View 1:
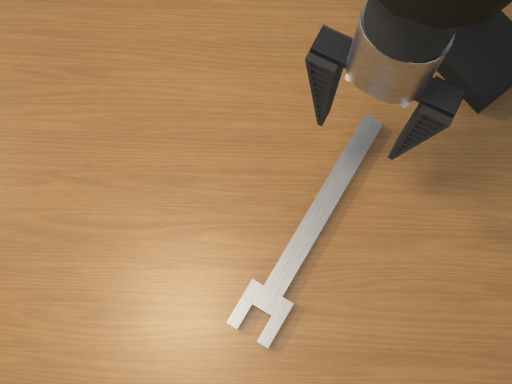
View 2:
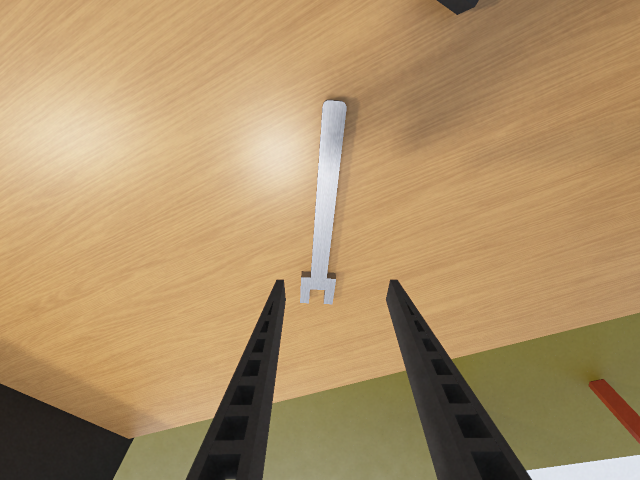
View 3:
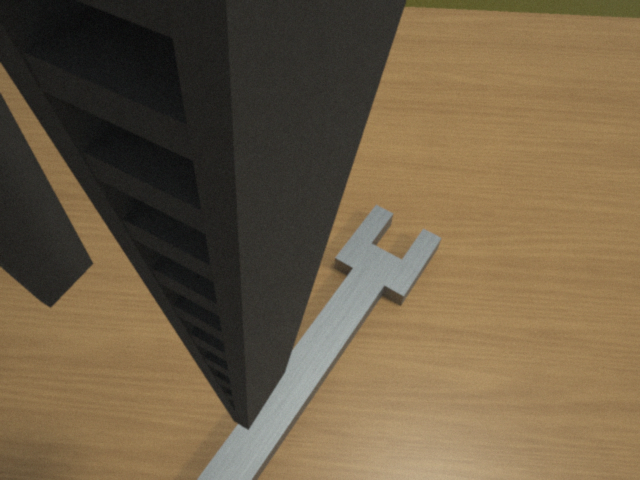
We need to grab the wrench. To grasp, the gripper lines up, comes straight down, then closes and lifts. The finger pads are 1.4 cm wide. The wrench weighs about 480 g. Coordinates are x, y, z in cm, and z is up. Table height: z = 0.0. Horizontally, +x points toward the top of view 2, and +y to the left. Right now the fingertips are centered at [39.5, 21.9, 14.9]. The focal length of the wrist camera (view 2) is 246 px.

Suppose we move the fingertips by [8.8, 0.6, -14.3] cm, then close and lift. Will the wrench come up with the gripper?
No.

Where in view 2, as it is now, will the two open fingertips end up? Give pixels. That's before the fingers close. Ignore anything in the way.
[288, 80] and [354, 81]
